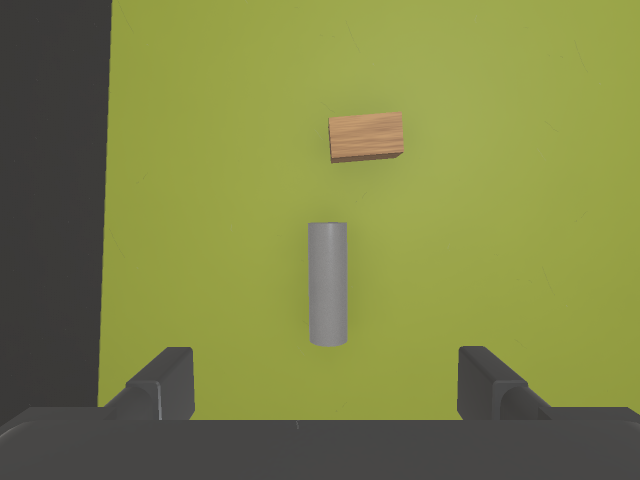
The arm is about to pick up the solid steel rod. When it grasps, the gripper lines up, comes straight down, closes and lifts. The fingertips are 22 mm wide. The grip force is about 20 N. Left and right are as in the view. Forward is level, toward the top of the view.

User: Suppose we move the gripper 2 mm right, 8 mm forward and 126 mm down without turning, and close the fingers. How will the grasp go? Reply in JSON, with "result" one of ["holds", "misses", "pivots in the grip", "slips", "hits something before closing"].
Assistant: {"result": "slips"}

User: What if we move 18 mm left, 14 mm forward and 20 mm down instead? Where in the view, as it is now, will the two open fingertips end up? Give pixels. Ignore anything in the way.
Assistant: [166, 322] and [394, 322]

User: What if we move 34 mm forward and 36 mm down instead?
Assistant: [221, 269] and [428, 268]

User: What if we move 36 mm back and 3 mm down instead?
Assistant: [199, 469] and [451, 469]

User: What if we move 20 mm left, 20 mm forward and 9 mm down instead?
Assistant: [149, 318] and [397, 317]
